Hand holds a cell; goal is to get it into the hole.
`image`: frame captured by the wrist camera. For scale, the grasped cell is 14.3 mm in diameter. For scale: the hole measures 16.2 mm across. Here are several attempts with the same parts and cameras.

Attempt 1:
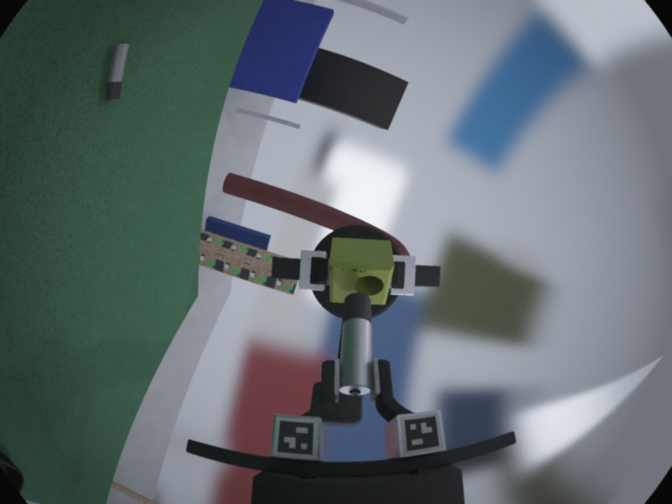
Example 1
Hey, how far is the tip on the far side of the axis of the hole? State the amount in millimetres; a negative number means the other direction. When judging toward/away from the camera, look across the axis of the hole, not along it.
4
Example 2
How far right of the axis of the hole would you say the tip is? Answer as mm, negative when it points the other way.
-6
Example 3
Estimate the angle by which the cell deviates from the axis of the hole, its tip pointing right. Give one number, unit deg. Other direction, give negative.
0
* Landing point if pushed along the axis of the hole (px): (357, 290)

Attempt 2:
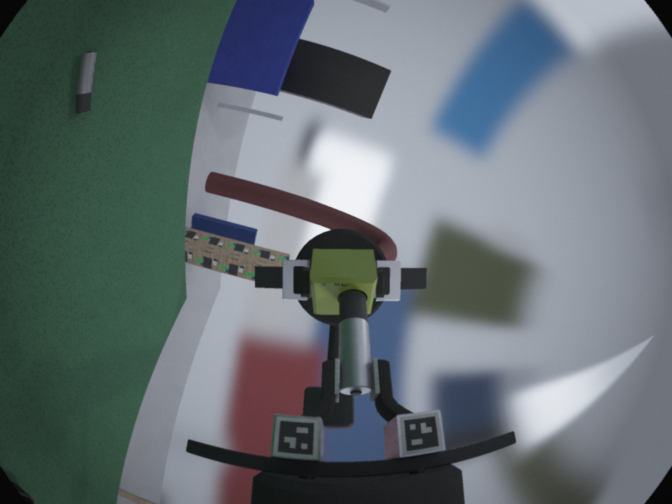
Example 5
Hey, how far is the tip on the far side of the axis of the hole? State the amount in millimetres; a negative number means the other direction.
0
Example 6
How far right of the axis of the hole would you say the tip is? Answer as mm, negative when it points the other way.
0
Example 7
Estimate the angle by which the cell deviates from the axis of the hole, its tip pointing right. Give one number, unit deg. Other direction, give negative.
0
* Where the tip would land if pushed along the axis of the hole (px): (352, 298)
